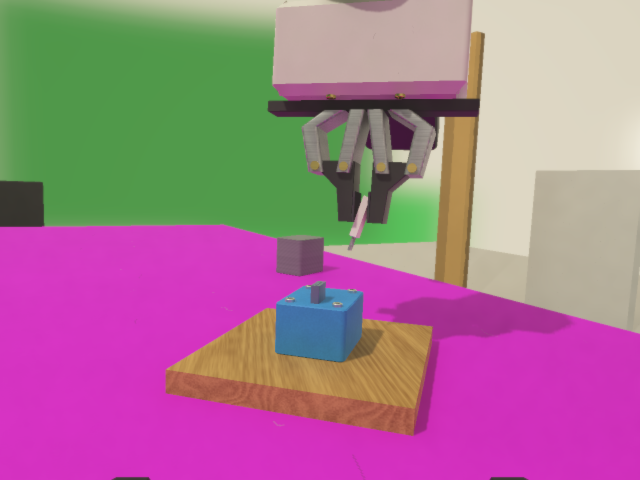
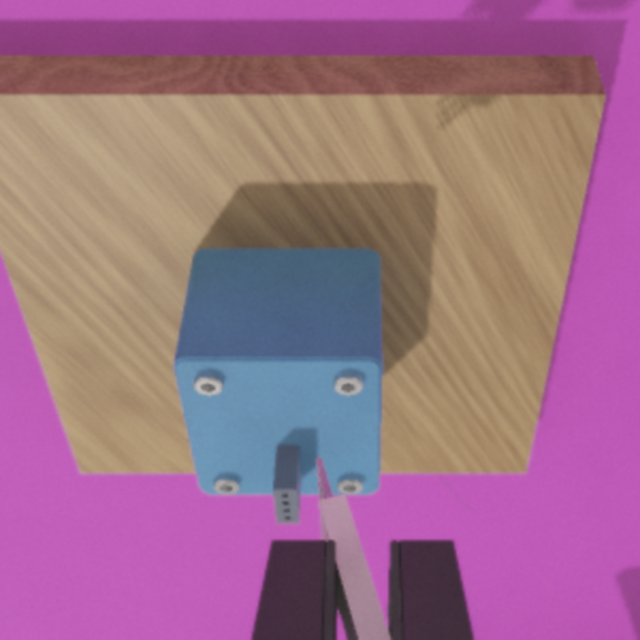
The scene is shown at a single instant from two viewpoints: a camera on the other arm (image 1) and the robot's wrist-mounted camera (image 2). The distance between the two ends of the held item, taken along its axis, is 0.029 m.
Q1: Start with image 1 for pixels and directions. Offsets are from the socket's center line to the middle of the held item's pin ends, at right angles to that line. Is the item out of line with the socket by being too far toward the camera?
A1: No

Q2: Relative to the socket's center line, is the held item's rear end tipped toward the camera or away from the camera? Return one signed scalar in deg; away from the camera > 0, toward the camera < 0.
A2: +4

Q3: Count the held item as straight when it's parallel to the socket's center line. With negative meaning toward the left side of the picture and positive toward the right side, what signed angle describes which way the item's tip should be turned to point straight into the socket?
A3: +17°

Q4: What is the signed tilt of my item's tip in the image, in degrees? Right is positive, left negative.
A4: -17°

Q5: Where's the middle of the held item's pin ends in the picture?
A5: (349, 250)

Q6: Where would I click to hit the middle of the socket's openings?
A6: (318, 283)

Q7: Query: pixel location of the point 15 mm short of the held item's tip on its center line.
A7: (359, 223)

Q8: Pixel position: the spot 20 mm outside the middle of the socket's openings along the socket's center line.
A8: (320, 241)

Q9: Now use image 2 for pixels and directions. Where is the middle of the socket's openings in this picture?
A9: (286, 507)

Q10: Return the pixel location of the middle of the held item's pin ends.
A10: (319, 477)

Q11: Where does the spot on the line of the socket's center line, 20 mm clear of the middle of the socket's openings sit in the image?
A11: (278, 628)

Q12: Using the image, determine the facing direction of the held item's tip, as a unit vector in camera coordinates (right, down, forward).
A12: [-0.28, -0.52, 0.81]

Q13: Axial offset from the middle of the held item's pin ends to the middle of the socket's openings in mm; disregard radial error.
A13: 12 mm

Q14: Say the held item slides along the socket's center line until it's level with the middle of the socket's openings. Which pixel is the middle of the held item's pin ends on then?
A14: (322, 401)

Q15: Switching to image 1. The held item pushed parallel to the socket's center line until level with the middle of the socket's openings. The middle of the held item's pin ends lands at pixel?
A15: (348, 273)
